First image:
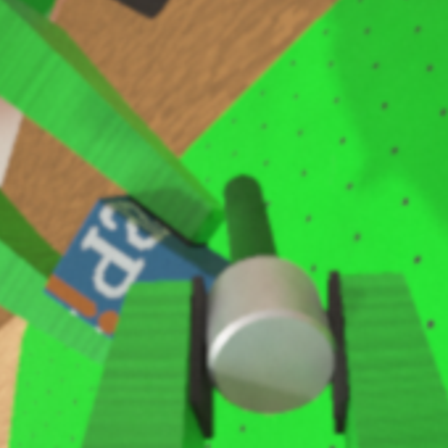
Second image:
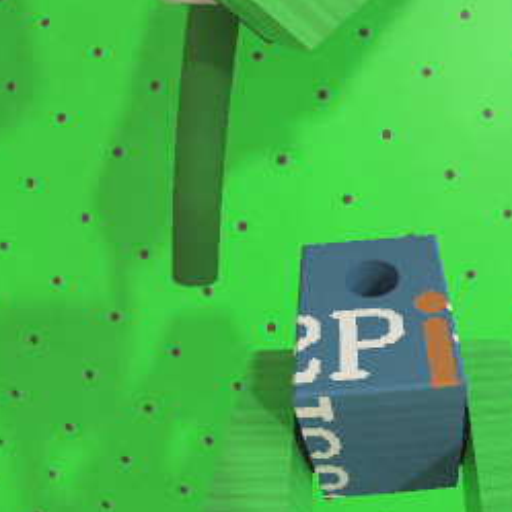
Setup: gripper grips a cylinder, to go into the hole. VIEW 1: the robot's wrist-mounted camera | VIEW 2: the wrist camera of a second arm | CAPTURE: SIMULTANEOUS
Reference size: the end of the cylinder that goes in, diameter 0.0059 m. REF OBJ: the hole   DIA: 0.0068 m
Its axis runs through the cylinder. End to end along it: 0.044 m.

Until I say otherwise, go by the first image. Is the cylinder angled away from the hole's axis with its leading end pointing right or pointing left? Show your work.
Leading end at [242, 192]
30 mm back along its center line: [260, 293]
If it were straight, that would be at [227, 201]
The difference has a component of 31.6 px right
At about 9.06 px/mm, that's 31.6 / 9.06 = 3.5 mm
Its rear end leans asin(3.5 / 30) = 7° that way, so its leading end points left
Answer: Left
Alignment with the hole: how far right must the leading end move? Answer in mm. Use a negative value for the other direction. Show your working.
Leading end at [242, 192], hole at [156, 306]
Gap along the axis ≈ 1.2 mm
Pushed straight in, it lands at [243, 192]
Its miss has a component of 88.6 px right
Scale that way ≈ 6.48 px/mm
Offset = 88.6 / 6.48 = 13.7 mm
Answer: -13.7
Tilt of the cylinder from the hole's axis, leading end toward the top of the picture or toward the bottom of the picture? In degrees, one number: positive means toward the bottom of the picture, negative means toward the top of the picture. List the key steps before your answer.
Leading end at [242, 192]
30 mm back along its center line: [260, 293]
If it were straight, that would be at [227, 201]
The difference has a component of 93.7 px toward the bottom of the picture
At about 9.03 px/mm, that's 93.7 / 9.03 = 10.4 mm
Its rear end leans asin(10.4 / 30) = 20° that way, so its leading end points toward the top of the picture
Answer: -20
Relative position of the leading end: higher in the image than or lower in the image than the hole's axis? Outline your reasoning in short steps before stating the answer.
Leading end at [242, 192], hole at [156, 306]
Gap along the axis ≈ 1.2 mm
Pushed straight in, it lands at [243, 192]
Its miss has a component of 114.2 px toward the top of the picture
Scale that way ≈ 6.51 px/mm
Offset = 114.2 / 6.51 = 17.5 mm
Answer: Higher
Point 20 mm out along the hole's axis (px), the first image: [129, 335]
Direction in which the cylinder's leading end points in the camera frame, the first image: [-0.16, -0.40, 0.90]
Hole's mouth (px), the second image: [371, 278]
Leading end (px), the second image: [194, 276]
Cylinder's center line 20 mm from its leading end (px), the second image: [202, 117]
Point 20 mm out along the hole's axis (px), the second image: [358, 128]
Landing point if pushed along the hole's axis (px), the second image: [197, 283]
